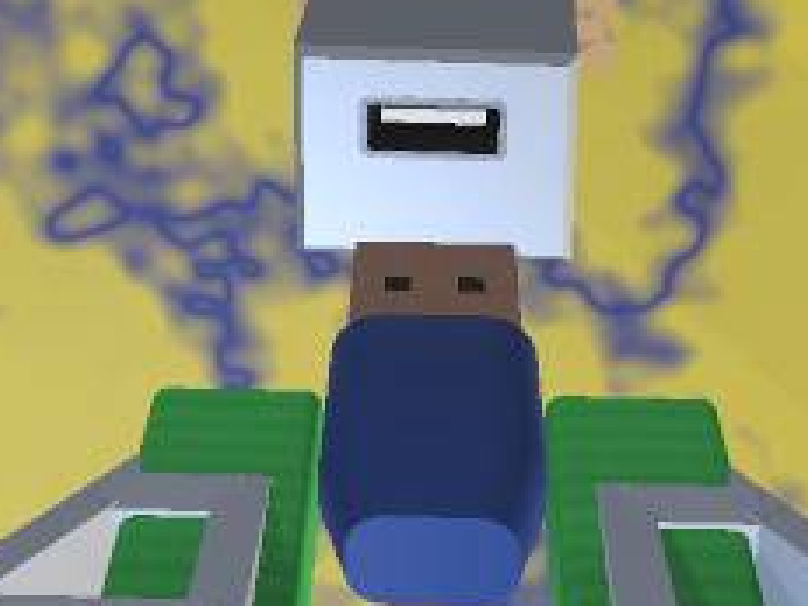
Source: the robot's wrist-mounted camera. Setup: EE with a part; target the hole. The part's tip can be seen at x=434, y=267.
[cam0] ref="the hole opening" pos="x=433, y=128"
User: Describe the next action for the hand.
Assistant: Tilt the part's back end 2.4° to the left, pivoting on its tip. Shift the part 1.2 mm to the left and 2.8 mm further from the camera. Then guide it straight in.
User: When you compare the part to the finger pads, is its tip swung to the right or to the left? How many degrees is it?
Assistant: 0.0°
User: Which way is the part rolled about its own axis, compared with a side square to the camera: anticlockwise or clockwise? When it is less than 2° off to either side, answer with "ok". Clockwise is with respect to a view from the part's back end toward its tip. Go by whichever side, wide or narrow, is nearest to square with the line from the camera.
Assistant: ok
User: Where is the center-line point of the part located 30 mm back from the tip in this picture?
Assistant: x=431, y=558
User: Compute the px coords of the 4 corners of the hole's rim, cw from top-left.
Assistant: x=367, y=103, x=499, y=107, x=498, y=154, x=367, y=149
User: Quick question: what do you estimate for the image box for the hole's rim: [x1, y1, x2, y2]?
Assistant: [367, 103, 499, 154]
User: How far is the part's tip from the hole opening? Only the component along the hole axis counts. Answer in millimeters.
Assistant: 28.3 mm
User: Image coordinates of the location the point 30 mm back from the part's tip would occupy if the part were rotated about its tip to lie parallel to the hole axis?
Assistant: x=411, y=545
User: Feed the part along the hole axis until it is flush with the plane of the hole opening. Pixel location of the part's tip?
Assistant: x=448, y=102
